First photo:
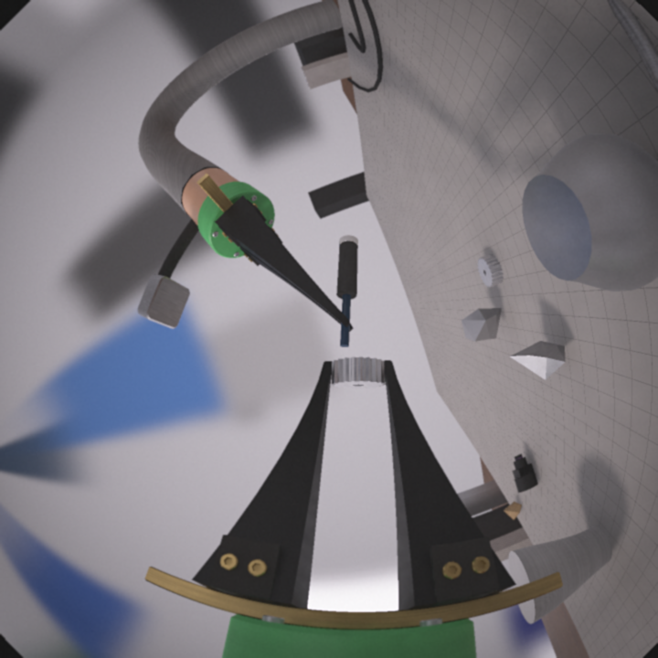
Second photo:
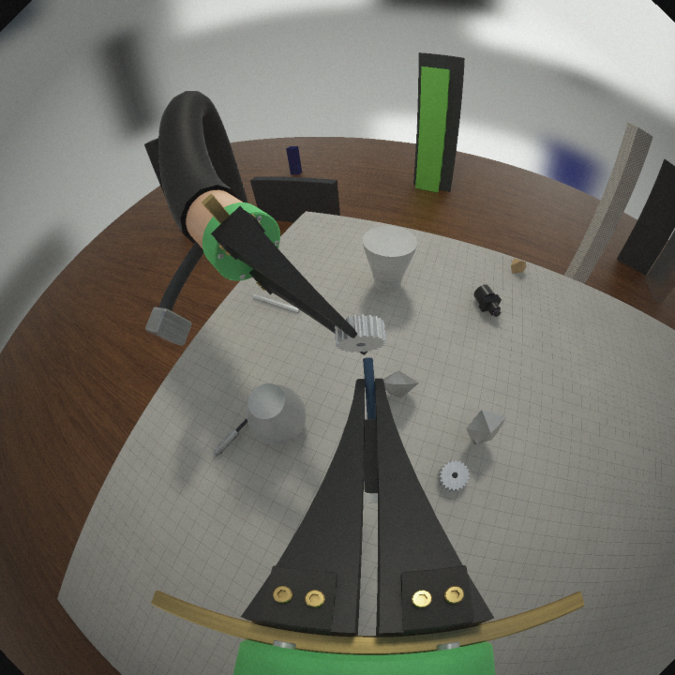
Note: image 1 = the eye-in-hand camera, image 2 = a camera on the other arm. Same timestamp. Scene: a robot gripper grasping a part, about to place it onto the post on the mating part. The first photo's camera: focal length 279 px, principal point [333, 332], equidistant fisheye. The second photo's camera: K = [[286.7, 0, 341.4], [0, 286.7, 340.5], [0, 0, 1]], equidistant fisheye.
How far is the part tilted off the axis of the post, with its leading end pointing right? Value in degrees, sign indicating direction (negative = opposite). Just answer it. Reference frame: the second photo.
0
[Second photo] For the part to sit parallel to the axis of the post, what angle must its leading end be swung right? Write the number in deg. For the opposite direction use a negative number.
0
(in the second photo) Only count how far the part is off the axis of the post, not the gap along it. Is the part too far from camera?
Yes
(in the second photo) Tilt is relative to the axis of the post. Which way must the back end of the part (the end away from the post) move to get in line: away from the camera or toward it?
Toward it
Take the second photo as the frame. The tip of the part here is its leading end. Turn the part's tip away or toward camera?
away
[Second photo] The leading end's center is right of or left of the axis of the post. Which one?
left
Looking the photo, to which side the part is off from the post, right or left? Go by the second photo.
Left
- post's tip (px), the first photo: [344, 346]
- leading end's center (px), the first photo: [358, 363]
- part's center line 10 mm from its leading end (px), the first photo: [358, 380]
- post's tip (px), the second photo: [367, 358]
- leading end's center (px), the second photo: [361, 344]
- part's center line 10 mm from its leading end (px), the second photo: [359, 329]
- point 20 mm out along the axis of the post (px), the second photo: [364, 325]
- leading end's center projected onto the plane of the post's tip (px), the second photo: [362, 363]
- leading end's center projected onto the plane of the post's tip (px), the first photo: [358, 344]
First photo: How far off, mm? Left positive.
-8.4 mm
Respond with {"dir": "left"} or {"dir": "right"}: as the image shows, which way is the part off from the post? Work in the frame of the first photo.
{"dir": "right"}
